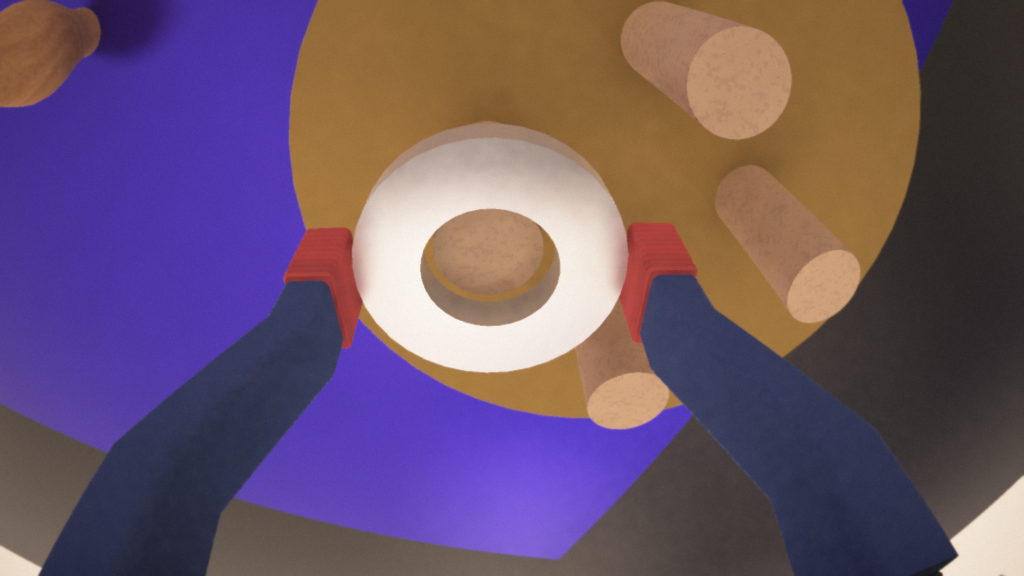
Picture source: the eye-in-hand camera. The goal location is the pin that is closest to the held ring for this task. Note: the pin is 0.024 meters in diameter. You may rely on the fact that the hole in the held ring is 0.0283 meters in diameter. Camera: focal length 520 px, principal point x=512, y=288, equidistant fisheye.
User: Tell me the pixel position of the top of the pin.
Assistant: x=488, y=250

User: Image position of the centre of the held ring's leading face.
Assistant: x=490, y=248

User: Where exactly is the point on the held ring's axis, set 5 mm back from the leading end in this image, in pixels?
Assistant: x=490, y=261

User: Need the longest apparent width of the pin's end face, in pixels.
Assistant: 110 px

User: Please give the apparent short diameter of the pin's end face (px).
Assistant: 94 px

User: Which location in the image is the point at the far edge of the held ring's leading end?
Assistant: x=491, y=346

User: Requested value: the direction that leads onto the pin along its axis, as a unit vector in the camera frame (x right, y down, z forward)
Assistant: [-0.04, -0.58, 0.82]

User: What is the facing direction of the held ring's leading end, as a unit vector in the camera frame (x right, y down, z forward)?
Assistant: [-0.04, -0.58, 0.82]

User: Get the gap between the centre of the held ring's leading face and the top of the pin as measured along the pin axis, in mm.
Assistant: 0.3 mm

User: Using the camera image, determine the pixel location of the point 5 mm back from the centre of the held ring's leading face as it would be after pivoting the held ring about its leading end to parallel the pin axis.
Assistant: x=490, y=261

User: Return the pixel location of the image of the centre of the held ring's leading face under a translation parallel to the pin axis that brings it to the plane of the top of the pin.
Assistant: x=490, y=248

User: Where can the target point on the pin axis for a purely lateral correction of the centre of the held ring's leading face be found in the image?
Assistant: x=488, y=250

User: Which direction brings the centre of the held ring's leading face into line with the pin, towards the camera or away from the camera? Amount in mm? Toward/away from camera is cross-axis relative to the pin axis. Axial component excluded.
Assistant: Away, 0.5 mm
